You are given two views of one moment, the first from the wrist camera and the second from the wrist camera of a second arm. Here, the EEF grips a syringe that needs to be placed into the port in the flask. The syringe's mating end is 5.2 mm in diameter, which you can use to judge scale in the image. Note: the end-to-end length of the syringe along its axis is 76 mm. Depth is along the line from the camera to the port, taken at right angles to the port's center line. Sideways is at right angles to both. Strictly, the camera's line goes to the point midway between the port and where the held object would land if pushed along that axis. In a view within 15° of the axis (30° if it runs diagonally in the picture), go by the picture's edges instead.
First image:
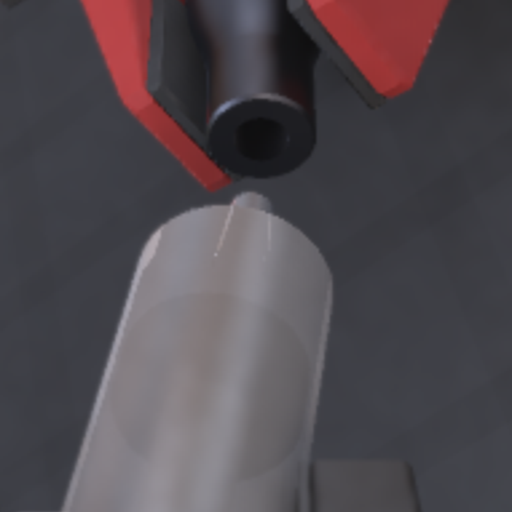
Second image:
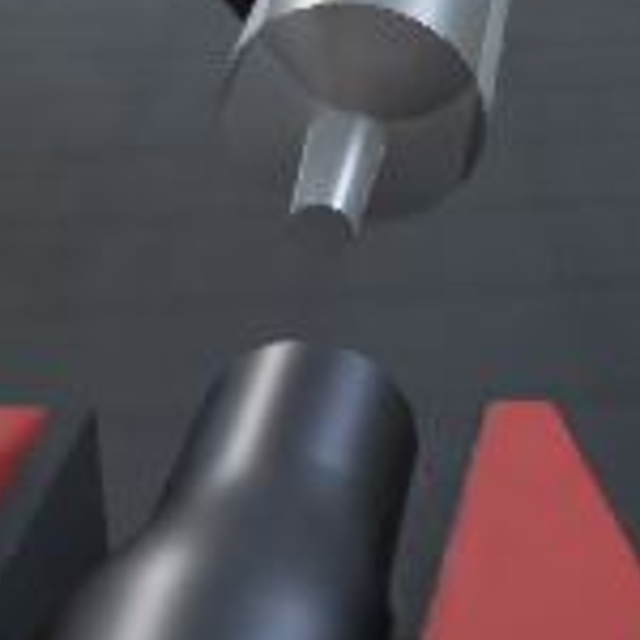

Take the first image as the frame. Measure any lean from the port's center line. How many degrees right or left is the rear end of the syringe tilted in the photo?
7.4° left.
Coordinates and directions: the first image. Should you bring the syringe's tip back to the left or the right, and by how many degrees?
The left, 7.4°
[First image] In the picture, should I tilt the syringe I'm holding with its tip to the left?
Yes
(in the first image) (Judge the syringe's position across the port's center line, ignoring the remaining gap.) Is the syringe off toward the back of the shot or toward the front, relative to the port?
Toward the front
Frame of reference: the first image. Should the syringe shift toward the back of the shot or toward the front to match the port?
Toward the back
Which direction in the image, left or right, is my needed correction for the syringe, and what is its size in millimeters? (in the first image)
Right, 0.9 mm
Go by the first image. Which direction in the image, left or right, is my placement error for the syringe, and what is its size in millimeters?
Left, 0.9 mm
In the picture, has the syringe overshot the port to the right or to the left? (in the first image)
It has overshot to the left.
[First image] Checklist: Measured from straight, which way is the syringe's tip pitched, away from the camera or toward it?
The tip is pitched 9.0° away from the camera.
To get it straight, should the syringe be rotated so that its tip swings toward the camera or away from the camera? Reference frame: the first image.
Toward the camera
